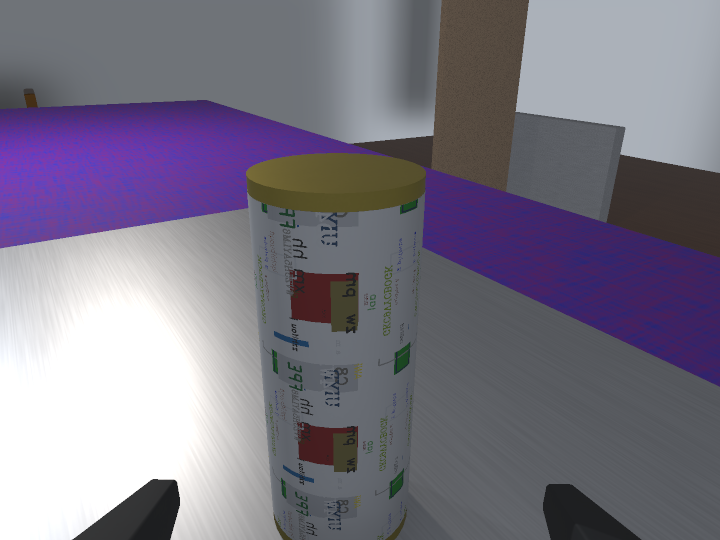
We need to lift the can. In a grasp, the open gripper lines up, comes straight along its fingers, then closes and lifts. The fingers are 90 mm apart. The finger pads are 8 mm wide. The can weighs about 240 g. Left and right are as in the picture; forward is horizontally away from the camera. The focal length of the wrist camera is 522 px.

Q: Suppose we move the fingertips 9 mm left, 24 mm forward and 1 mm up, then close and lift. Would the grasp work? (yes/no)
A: no
